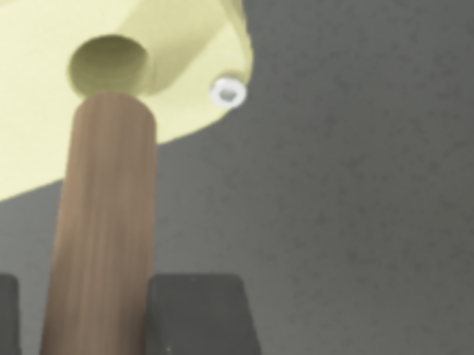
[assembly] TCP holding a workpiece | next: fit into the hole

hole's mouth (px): (111, 71)
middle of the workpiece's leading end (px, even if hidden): (114, 120)
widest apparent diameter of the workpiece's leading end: 71 px
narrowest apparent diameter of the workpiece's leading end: 54 px
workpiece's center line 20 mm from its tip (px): (104, 239)
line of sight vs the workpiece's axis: 41°
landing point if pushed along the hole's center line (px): (114, 91)
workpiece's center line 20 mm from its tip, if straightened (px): (118, 233)
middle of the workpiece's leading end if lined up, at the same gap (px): (112, 100)
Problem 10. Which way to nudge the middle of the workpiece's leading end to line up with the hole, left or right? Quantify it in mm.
0.3 mm left
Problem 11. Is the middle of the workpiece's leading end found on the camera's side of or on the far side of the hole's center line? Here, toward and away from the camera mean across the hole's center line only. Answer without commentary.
far side
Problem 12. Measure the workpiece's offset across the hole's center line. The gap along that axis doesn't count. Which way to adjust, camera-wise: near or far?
Near.
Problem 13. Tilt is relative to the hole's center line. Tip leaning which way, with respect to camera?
Toward the camera.
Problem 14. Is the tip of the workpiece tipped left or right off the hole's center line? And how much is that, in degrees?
5° right
